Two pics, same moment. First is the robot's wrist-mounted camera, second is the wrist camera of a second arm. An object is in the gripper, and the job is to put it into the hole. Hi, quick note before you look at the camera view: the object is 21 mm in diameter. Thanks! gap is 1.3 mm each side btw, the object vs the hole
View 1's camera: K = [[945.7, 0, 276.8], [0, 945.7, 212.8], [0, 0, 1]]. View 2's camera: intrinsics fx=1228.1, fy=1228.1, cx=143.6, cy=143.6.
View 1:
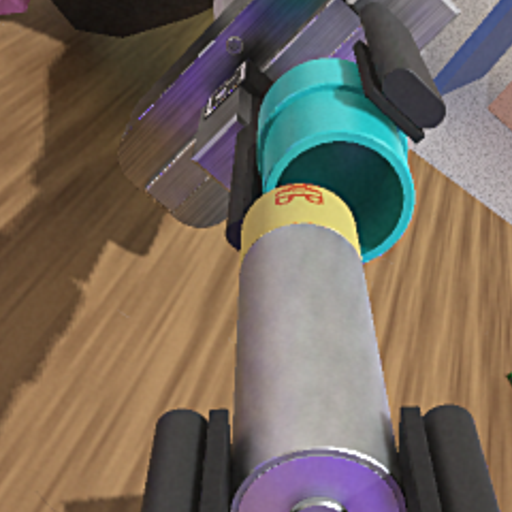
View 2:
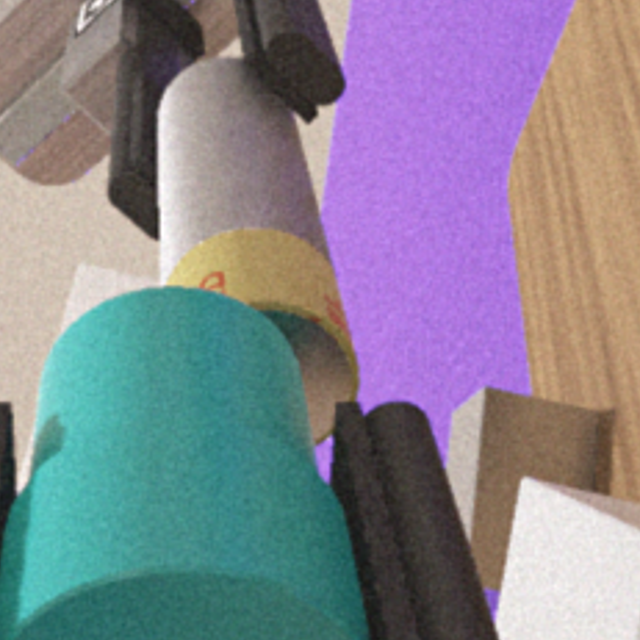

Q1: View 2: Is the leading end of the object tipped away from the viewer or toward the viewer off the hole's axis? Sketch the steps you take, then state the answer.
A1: Leading end at (261, 386)
50 mm back along its center line: (233, 174)
If it were straight, that would be at (231, 166)
The difference has a component of 8.5 px away from the viewer
At about 6.23 px/mm, that's 8.5 / 6.23 = 1.4 mm
Its rear end leans asin(1.4 / 50) = 2° that way, so its leading end points toward the viewer
Final answer: Toward
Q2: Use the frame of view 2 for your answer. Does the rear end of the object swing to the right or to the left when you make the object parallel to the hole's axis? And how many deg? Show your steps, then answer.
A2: Leading end at (261, 386)
50 mm back along its center line: (233, 174)
If it were straight, that would be at (231, 166)
The difference has a component of 1.5 px to the right
At about 7.06 px/mm, that's 1.5 / 7.06 = 0.2 mm
Its rear end leans asin(0.2 / 50) = 0° that way
Final answer: 0 degrees
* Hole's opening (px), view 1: (338, 202)
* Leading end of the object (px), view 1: (298, 234)
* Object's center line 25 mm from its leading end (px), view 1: (303, 309)
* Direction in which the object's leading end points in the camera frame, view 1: [-0.01, -0.45, 0.89]
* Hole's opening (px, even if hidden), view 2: (170, 393)
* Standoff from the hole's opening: 0.4 mm
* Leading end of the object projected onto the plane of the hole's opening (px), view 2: (261, 388)
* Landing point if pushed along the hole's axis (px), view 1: (298, 233)
